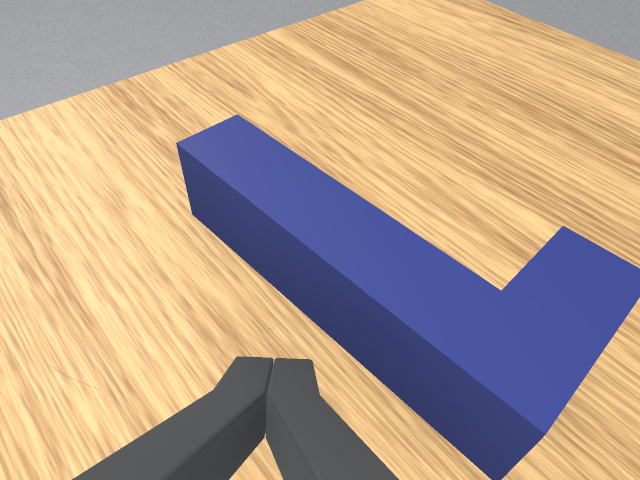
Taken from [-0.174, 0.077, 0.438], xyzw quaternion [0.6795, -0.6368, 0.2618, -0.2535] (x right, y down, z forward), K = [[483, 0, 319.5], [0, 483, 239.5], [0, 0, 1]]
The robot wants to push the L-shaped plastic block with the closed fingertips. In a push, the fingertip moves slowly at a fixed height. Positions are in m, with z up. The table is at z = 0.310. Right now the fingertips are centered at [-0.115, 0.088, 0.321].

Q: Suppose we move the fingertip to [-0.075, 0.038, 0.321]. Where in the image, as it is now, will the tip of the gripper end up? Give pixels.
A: [444, 271]

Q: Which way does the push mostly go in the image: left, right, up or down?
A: right

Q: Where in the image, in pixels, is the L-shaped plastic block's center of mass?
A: [385, 277]

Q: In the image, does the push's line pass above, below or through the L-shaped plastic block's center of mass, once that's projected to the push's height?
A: Below it

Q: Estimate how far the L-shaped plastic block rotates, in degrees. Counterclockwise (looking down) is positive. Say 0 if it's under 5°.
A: 32

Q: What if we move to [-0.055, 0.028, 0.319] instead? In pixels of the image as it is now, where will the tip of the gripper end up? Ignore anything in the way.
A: [467, 229]
